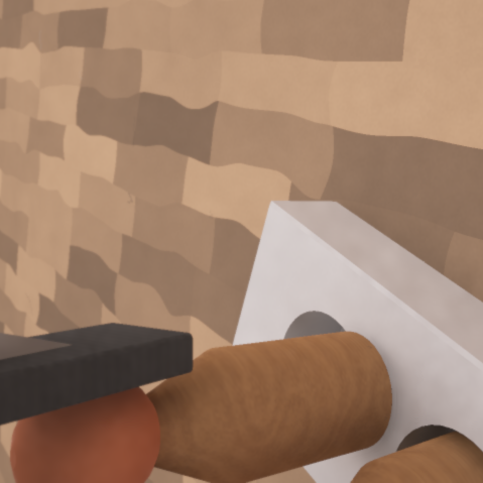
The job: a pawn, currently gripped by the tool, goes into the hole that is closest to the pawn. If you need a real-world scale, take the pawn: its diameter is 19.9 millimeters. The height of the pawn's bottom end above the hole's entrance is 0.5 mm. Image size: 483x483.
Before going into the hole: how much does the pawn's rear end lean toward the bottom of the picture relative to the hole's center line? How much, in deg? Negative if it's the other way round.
-2
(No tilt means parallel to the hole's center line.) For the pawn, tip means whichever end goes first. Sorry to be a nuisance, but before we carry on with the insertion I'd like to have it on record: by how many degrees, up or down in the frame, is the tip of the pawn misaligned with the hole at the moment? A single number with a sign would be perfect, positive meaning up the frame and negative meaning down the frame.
-2°
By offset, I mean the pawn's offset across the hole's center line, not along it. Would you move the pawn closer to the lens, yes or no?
No
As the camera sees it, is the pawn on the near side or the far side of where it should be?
the near side
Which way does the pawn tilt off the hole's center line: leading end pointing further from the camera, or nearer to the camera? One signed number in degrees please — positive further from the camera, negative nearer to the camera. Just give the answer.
-1
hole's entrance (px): (318, 377)
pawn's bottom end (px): (354, 388)
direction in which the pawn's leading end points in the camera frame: [0.75, 0.02, 0.66]
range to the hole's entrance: 12.8 cm
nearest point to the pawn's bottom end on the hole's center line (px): (316, 377)
